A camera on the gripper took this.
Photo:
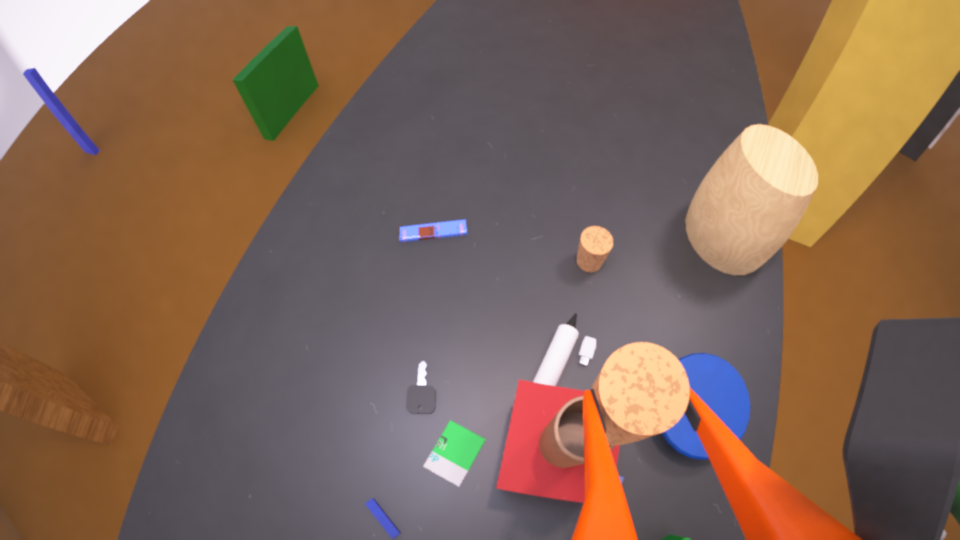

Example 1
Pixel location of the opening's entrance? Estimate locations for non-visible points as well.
(587, 428)
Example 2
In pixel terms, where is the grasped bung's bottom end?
(614, 413)
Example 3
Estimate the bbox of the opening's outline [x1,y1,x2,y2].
[557, 399, 616, 457]
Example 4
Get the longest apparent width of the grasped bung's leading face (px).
63
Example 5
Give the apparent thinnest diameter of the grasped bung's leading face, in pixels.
61
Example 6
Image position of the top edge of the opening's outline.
(585, 399)
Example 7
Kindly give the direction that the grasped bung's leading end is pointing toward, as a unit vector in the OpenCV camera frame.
[0.03, 0.51, 0.86]
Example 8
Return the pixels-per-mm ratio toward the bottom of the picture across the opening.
2.0
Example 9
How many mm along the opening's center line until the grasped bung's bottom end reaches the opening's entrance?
Can't tell exactly from nearly end-on: probably 31 to 53 mm. A side view would settle it.
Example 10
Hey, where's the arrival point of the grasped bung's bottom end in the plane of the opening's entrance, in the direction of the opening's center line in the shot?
(592, 428)
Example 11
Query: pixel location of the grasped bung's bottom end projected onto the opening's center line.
(609, 413)
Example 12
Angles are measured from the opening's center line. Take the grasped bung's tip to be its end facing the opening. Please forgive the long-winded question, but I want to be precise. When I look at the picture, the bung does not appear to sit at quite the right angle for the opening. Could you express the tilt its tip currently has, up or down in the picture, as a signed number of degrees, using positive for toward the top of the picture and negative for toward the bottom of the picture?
-3°
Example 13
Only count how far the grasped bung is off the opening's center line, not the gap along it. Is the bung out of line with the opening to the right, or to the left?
right
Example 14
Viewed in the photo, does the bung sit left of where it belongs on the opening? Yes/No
No
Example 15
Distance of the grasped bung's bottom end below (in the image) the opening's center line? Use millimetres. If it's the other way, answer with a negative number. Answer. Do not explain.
+0.2
